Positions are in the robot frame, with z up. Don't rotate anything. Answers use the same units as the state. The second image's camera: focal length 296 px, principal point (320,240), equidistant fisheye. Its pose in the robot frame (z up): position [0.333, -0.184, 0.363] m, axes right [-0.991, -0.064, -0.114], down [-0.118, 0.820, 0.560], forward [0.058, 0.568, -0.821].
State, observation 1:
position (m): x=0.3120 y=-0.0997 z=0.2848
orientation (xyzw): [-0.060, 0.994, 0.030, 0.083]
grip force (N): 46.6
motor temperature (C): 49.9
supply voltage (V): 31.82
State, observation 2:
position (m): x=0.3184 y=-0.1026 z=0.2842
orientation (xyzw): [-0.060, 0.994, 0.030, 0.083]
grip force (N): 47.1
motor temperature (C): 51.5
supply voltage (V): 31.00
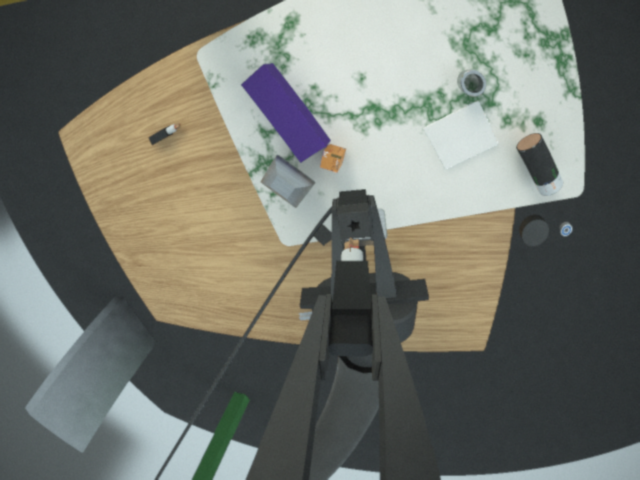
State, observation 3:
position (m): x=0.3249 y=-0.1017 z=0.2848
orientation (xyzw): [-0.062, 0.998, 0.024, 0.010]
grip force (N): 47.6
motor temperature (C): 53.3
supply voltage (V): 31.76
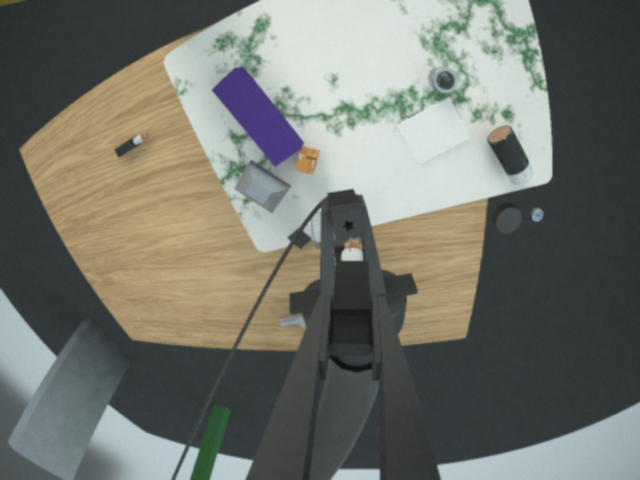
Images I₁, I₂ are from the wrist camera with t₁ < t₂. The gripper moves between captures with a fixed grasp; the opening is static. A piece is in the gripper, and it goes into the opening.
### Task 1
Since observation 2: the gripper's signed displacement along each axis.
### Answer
x=0.0065 y=0.0009 z=0.0006

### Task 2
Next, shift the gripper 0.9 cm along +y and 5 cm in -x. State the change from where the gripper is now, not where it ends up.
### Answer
x=-0.0500 y=0.0090 z=0.0000
